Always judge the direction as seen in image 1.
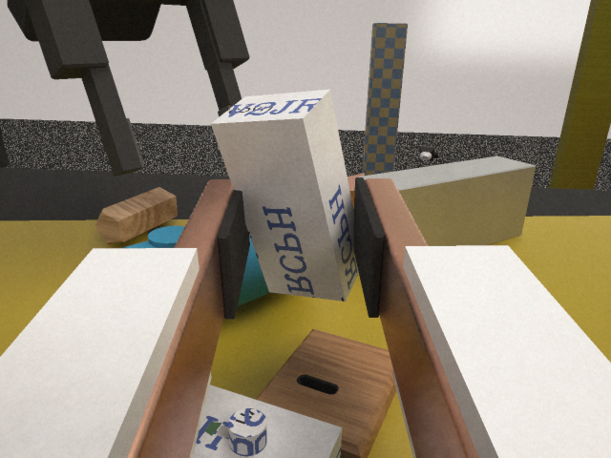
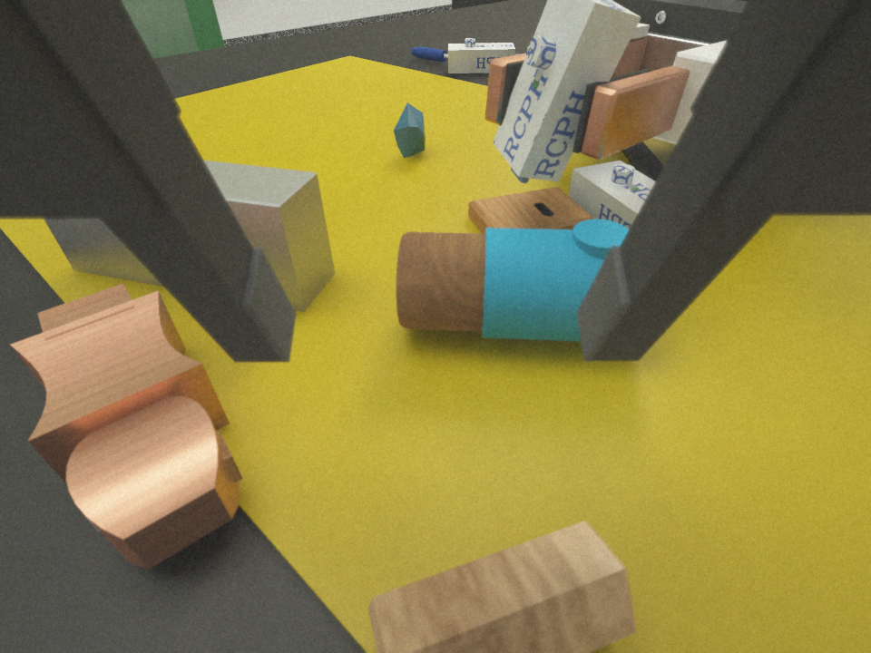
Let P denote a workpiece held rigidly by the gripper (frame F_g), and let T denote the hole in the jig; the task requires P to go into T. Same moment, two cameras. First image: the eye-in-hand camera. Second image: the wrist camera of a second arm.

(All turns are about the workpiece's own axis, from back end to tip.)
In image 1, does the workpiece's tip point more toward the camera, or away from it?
away

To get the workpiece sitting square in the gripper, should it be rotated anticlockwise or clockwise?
anticlockwise
